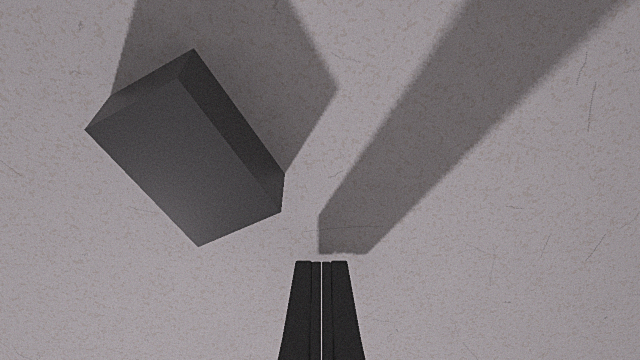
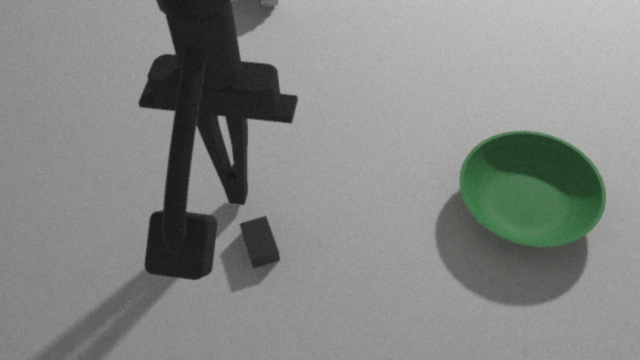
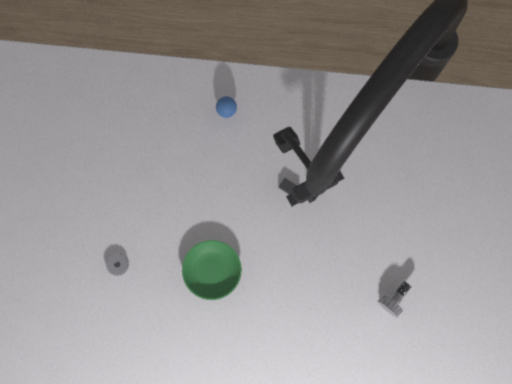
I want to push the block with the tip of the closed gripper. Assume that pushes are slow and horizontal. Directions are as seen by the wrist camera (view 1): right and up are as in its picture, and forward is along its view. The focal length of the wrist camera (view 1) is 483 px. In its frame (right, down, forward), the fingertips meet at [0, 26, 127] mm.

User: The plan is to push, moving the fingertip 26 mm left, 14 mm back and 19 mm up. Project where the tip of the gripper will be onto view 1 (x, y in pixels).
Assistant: [211, 211]

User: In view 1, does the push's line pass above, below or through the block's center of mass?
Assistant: Below it

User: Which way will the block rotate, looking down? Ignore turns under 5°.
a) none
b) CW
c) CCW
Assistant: b

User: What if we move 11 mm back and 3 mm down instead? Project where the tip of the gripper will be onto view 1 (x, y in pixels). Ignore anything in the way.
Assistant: [321, 303]
